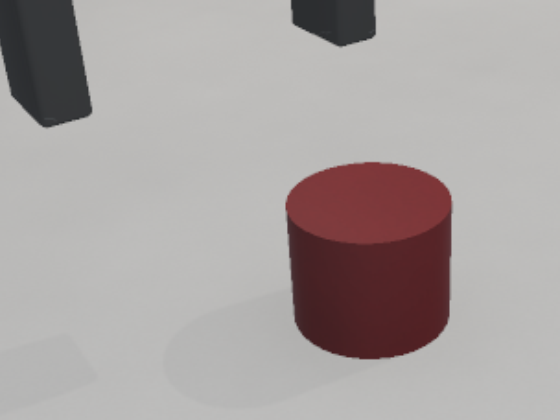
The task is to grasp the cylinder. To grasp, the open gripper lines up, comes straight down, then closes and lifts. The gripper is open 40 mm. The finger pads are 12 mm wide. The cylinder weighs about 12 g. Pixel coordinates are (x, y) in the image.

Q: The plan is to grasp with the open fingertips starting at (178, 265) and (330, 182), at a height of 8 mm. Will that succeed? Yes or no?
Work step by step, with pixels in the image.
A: Way in: clear.
Between the pads: nothing. They close 9 mm to the side of it.
Answer: No
